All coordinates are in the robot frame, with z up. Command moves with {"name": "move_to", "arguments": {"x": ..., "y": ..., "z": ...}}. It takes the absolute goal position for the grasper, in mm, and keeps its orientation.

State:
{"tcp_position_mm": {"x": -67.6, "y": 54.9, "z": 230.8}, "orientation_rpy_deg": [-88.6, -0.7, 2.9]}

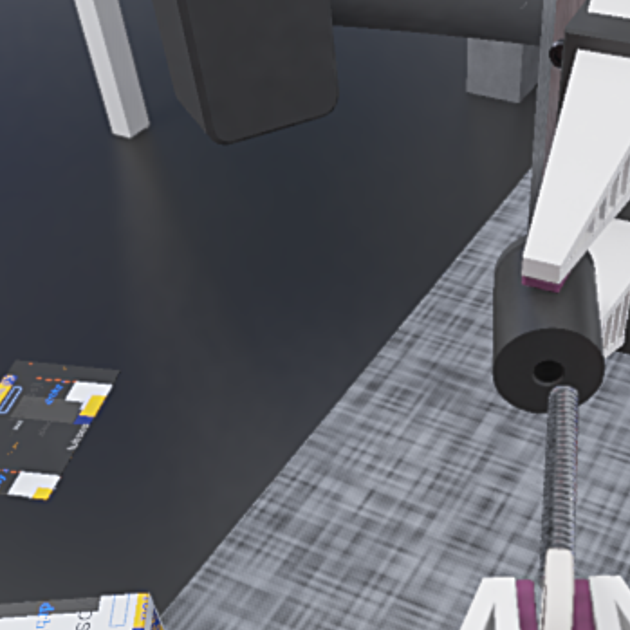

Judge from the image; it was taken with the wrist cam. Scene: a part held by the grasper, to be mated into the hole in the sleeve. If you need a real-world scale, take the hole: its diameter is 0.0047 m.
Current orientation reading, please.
[-88.6, -0.7, 2.9]
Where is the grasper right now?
{"x": -67.6, "y": 54.9, "z": 230.8}
